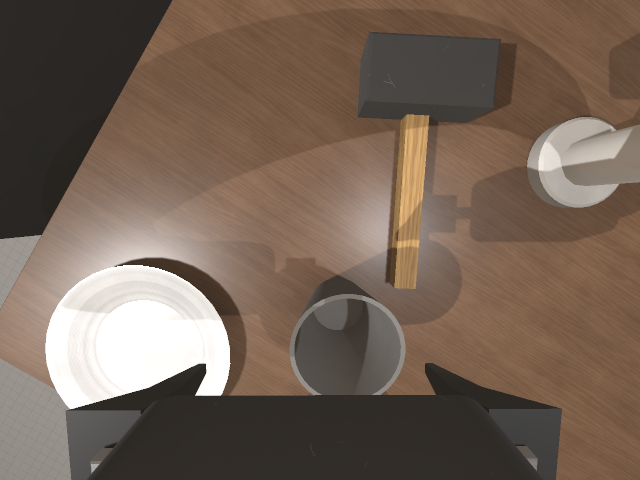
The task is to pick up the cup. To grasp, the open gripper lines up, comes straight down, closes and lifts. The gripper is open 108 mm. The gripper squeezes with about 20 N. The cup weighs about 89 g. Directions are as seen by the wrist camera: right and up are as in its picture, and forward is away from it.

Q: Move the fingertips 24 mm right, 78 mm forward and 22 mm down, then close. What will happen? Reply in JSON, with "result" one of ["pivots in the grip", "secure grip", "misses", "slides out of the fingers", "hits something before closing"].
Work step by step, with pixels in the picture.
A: Open fingertips: (276, 354) and (421, 353)
Their height above the table: 115 mm
Way in: clear.
Between the pads: nothing. They close 4 mm short of it.
Answer: {"result": "misses"}
